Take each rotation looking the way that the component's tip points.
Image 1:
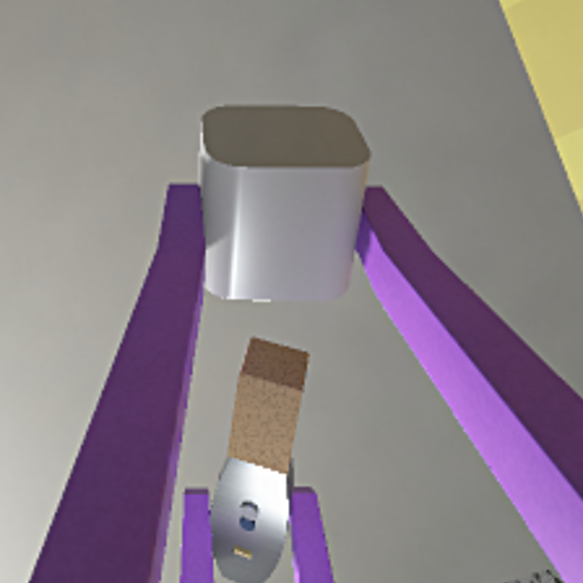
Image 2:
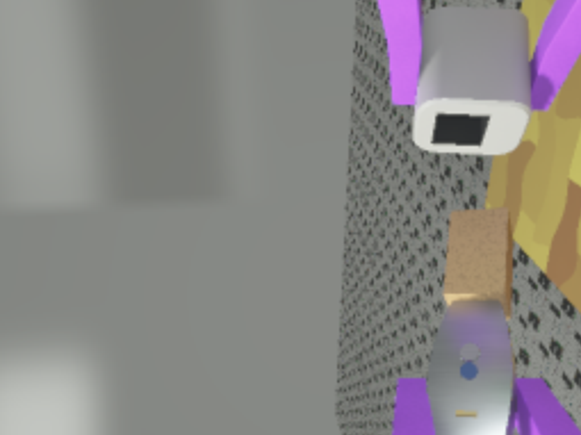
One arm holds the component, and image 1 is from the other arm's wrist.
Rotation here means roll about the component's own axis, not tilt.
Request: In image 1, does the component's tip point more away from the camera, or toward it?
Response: toward
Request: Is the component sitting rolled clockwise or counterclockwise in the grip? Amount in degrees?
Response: 17.4 degrees counterclockwise
